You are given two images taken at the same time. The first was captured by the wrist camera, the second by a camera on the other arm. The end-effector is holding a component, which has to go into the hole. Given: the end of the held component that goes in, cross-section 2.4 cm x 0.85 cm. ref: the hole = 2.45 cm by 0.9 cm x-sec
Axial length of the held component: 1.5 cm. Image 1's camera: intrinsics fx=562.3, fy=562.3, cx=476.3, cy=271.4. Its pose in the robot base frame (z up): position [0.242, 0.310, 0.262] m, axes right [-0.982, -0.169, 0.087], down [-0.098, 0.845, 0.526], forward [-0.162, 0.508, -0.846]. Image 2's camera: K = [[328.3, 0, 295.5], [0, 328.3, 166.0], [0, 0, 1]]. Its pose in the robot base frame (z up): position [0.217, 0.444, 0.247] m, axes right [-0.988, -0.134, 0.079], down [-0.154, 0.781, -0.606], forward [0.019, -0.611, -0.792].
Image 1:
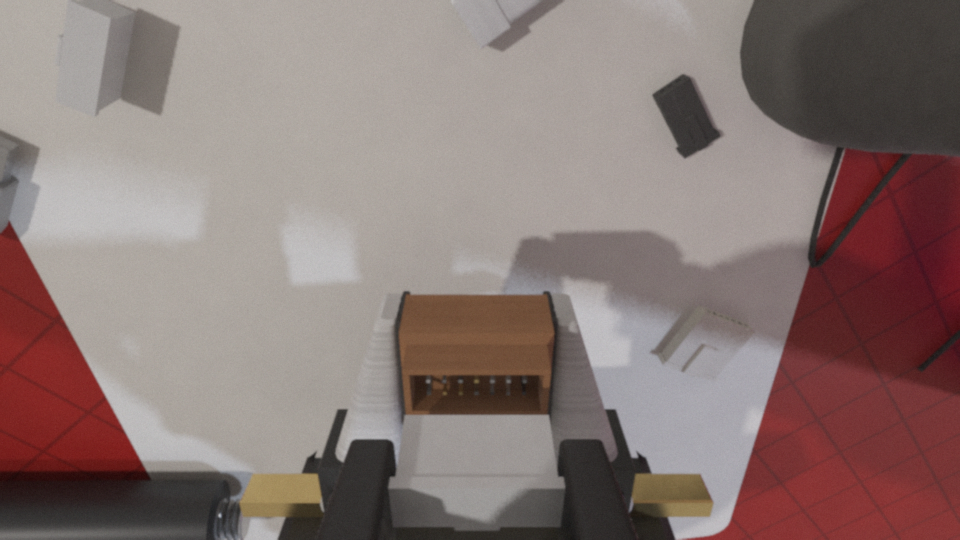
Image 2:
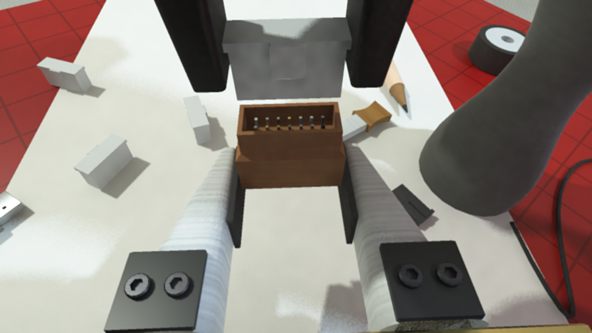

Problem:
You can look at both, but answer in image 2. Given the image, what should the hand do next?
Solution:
It's lined up and straight, so guide it straight in.
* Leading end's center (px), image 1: [476, 431]
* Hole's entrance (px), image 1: [476, 393]
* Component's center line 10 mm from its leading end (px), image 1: [476, 480]
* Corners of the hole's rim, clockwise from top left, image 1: [409, 374], [543, 374], [541, 410], [412, 410]
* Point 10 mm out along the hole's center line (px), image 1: [476, 434]
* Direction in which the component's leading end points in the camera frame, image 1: [0.00, -0.52, 0.85]
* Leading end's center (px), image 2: [288, 88]
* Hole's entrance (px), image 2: [289, 117]
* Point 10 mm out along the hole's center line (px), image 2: [288, 87]
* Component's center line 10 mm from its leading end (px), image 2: [287, 51]
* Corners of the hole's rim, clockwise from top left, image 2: [243, 107], [334, 104], [337, 128], [241, 131]
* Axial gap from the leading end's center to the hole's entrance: 9.5 mm
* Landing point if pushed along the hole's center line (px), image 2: [289, 117]
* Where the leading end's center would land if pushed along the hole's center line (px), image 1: [476, 392]
